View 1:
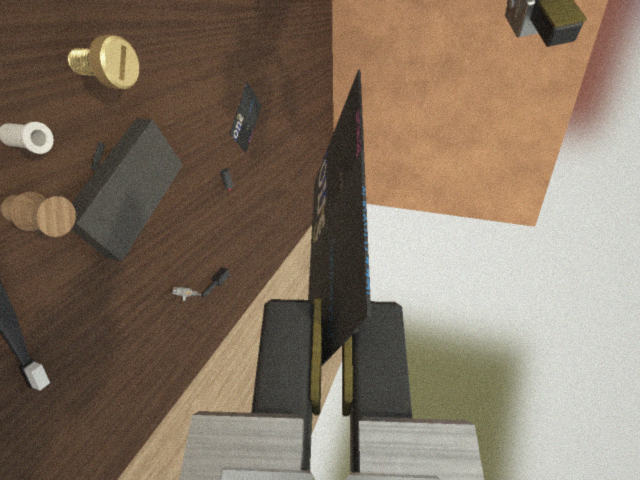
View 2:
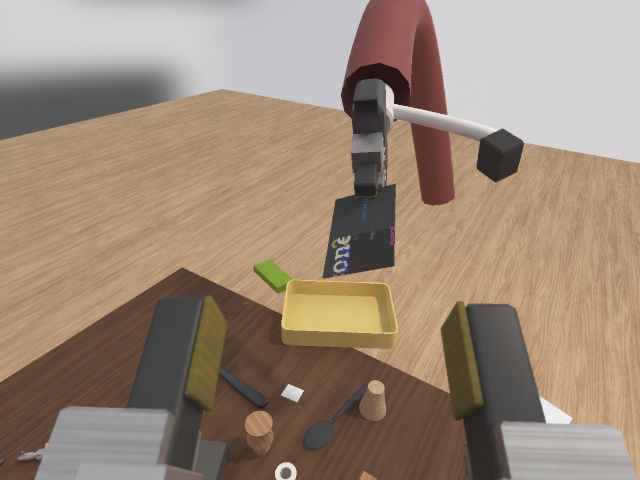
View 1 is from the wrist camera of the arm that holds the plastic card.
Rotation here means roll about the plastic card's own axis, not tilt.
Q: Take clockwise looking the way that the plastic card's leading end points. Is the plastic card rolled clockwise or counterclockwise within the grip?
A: clockwise

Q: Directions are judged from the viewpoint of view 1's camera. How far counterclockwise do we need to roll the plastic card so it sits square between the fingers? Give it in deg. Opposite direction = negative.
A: 17

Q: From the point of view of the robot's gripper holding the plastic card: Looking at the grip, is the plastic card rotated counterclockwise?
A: no

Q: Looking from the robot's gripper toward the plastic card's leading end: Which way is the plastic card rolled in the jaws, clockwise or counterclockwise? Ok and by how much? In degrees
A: clockwise, 17 degrees

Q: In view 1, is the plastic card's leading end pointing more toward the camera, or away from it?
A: away
